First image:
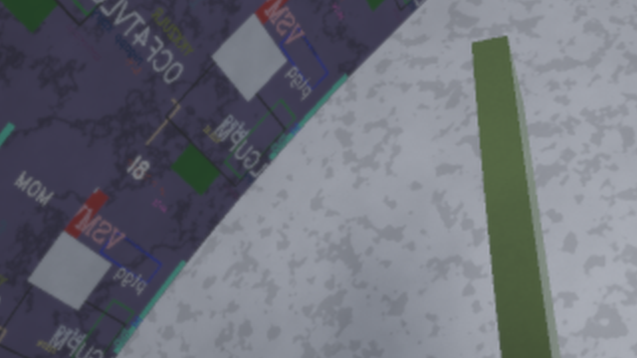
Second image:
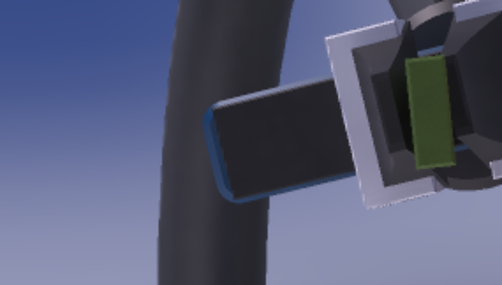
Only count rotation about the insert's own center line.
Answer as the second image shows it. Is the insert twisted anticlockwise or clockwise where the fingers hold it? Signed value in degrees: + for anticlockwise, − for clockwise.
-7.5
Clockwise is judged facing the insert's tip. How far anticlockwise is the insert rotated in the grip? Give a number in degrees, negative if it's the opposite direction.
-7.5
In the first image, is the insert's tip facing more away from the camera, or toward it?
Away
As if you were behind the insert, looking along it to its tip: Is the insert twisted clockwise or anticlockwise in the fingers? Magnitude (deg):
Anticlockwise, 7.5°
